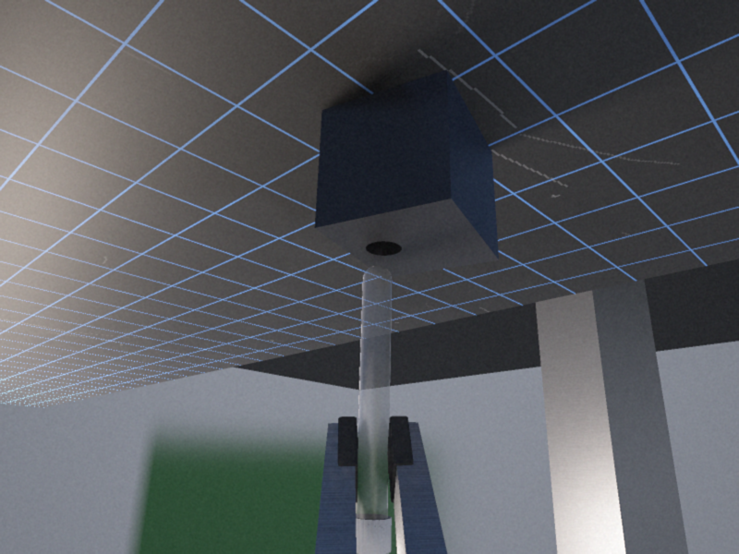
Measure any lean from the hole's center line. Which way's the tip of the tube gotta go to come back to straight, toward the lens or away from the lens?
Away
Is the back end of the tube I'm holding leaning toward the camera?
No.
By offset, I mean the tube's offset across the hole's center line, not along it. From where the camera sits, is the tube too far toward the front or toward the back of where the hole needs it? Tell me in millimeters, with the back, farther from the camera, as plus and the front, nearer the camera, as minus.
+8.8 mm
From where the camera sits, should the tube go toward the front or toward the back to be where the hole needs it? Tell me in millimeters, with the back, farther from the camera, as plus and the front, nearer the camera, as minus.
-8.8 mm
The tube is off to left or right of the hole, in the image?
Left
